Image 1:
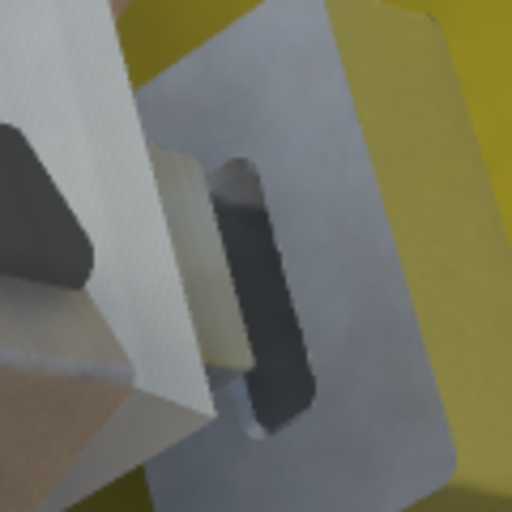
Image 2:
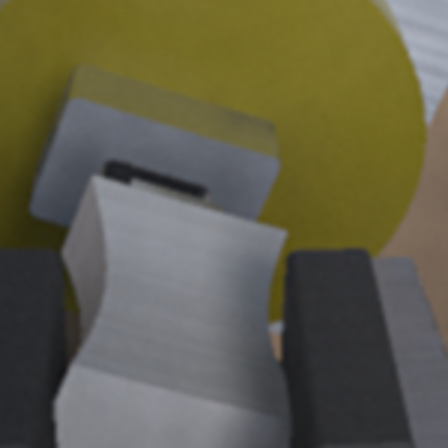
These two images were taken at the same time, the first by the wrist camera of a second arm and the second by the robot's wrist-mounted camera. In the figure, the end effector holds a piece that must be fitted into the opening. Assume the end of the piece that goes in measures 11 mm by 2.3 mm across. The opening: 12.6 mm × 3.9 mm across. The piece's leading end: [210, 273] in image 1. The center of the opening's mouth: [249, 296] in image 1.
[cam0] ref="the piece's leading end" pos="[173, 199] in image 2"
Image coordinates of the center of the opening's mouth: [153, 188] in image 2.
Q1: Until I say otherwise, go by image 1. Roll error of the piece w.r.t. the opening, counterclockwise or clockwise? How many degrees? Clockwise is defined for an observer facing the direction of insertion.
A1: 0 degrees
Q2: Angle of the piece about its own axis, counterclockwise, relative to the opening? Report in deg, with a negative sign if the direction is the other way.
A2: 0
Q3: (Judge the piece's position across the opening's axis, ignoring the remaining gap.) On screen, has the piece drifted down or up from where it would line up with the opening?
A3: Up
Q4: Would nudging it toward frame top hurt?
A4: Yes
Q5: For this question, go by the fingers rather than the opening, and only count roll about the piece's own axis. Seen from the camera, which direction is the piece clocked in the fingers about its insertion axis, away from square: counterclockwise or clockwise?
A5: clockwise
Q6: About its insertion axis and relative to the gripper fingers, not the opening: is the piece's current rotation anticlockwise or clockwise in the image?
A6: clockwise
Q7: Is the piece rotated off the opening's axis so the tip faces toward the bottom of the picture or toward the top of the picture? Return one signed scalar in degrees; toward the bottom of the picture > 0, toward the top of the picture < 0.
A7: 0
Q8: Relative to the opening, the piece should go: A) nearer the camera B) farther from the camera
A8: B
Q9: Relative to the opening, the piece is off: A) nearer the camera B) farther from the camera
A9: A
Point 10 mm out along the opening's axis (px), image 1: [98, 262]
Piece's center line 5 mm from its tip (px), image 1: [132, 255]
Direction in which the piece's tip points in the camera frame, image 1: [0.73, 0.19, 0.66]
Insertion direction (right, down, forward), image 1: [0.73, 0.19, 0.66]
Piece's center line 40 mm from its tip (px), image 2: [174, 437]
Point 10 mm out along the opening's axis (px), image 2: [152, 235]
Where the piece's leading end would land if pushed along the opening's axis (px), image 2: [173, 171]
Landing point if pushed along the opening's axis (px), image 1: [304, 294]
